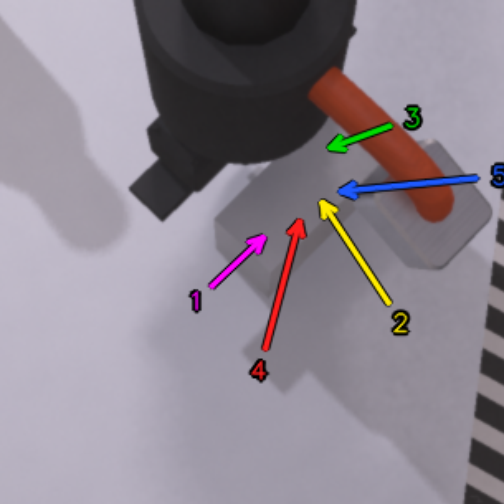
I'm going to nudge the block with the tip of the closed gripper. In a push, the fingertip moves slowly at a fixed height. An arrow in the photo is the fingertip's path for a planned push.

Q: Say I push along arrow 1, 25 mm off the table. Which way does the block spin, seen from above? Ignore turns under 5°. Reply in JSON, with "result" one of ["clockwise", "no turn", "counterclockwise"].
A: {"result": "no turn"}
